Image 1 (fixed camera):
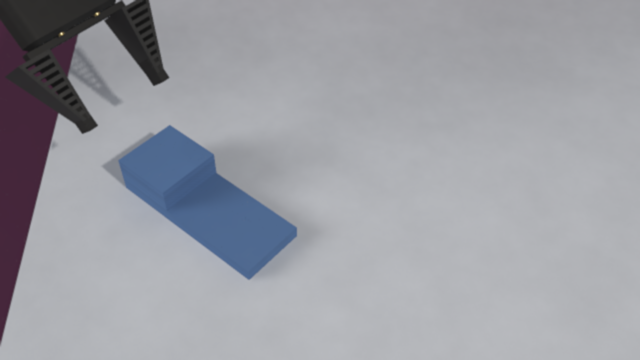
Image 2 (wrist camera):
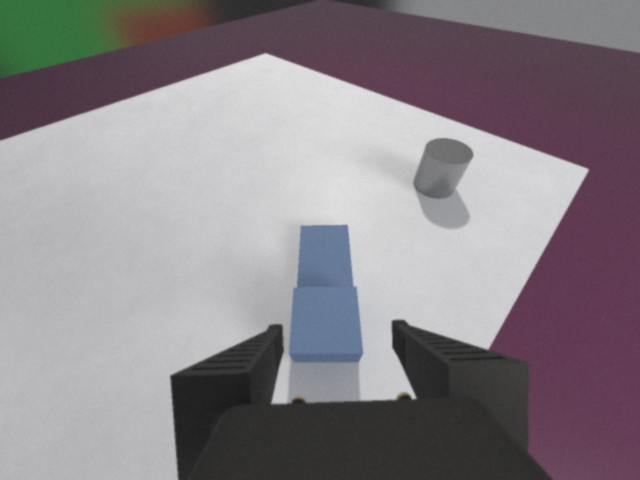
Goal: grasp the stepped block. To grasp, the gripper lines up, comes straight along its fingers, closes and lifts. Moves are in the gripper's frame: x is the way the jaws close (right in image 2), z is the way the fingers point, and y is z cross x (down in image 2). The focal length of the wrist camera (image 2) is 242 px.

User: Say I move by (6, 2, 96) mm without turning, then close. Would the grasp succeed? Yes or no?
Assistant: No

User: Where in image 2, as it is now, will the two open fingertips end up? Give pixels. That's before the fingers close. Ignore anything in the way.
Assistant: (303, 295) and (369, 293)

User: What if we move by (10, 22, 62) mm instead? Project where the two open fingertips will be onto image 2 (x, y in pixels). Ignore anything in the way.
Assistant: (307, 329) and (383, 326)

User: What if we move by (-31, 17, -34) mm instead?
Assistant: (209, 407) and (348, 402)

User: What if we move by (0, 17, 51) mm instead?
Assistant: (293, 329) and (374, 326)

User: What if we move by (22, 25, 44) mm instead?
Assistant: (320, 342) and (403, 339)

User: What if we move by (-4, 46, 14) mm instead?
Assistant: (283, 393) and (380, 390)

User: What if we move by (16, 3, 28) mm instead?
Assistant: (310, 324) and (401, 321)

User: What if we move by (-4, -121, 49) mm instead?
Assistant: (280, 161) and (364, 158)
